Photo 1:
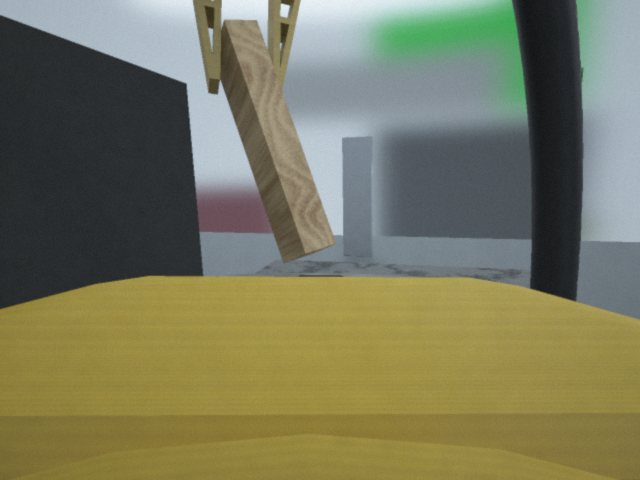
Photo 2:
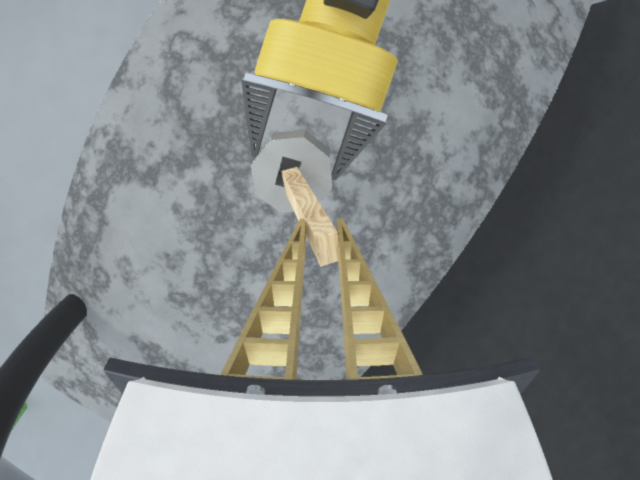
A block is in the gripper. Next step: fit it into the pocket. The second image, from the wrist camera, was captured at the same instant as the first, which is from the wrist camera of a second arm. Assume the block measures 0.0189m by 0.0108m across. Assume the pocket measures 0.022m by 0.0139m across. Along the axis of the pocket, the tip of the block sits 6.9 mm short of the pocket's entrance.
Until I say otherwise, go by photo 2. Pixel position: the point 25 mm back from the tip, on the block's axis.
x=301, y=199
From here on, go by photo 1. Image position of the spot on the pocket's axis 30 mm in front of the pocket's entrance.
x=321, y=181
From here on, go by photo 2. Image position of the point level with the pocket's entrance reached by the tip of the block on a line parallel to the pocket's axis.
x=292, y=177
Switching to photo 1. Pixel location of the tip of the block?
x=308, y=254
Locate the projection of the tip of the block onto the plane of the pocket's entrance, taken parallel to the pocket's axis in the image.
x=308, y=275
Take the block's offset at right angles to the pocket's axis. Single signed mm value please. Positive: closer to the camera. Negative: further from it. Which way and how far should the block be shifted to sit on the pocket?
2.1
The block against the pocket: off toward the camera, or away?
away
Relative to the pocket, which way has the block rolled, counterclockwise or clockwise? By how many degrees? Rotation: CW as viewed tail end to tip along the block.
26 deg counterclockwise
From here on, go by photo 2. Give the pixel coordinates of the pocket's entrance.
x=287, y=173
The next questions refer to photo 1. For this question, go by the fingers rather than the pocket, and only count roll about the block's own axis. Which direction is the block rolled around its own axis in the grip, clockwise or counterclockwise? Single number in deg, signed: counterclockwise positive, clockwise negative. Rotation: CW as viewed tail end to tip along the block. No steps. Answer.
7
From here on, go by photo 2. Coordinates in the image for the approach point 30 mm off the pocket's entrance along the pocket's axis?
x=283, y=190
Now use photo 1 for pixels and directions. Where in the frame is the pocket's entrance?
x=320, y=276
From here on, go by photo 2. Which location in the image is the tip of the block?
x=291, y=181
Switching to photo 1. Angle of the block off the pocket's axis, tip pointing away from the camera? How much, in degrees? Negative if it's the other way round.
0
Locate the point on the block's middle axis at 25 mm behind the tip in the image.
x=283, y=181
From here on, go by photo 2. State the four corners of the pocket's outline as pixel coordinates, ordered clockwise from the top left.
x=282, y=156, x=301, y=161, x=293, y=189, x=274, y=184
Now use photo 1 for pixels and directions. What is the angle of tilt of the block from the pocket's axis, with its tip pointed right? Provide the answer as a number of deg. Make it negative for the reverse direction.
20
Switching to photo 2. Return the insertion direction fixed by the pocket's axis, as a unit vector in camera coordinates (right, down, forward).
[0.00, -0.51, 0.86]
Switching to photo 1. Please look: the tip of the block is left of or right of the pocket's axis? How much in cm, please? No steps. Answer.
0.38 cm left
